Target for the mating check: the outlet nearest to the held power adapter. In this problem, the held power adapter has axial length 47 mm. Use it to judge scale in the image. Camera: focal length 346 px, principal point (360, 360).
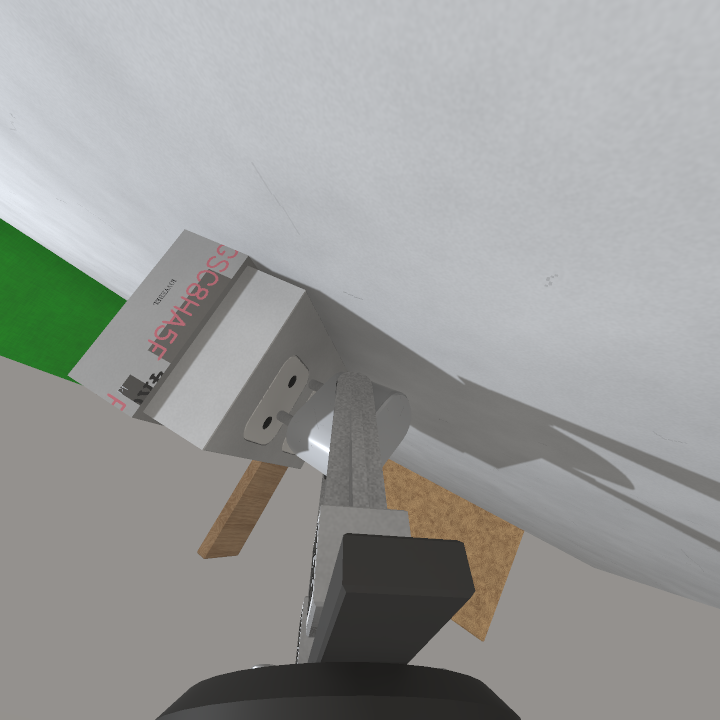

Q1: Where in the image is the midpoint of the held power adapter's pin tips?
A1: (296, 399)
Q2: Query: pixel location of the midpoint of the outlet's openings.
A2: (280, 401)
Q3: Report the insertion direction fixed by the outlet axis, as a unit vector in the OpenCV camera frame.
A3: [-0.87, -0.41, 0.28]
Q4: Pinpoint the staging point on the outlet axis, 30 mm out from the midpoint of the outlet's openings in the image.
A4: (343, 436)
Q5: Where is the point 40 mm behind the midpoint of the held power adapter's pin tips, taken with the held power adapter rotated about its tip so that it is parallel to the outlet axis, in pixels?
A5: (380, 443)
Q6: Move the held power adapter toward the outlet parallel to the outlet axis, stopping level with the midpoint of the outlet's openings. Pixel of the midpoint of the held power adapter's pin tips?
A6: (291, 396)
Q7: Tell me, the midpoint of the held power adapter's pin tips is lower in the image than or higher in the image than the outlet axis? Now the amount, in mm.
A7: Higher, 4.1 mm
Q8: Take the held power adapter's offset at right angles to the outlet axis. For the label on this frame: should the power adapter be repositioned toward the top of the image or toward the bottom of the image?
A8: Bottom
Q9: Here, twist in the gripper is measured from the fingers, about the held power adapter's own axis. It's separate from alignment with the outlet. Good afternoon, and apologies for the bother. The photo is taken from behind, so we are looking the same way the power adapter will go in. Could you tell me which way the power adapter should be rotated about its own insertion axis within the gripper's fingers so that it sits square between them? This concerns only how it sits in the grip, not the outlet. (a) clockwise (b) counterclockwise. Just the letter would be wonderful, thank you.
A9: a
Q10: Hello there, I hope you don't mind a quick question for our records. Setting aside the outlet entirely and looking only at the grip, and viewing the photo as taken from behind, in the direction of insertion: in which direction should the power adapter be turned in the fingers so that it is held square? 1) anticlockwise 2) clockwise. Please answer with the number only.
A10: 2
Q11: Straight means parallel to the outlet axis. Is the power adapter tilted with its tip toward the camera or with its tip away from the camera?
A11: It's tilted 24.6° with its tip away from the camera.
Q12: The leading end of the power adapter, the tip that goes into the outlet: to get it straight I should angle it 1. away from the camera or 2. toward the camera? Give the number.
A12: 2
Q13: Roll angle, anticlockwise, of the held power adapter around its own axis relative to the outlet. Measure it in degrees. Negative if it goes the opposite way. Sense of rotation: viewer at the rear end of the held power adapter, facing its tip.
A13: -18.2
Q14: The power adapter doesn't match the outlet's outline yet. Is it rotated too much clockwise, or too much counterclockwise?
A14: It's rotated too much clockwise.
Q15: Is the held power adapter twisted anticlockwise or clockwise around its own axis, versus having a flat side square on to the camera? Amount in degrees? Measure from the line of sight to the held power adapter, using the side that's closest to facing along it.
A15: Clockwise, 23.0 deg
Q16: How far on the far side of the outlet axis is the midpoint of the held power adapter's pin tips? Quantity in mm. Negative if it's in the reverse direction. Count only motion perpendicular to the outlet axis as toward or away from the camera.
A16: +7.4
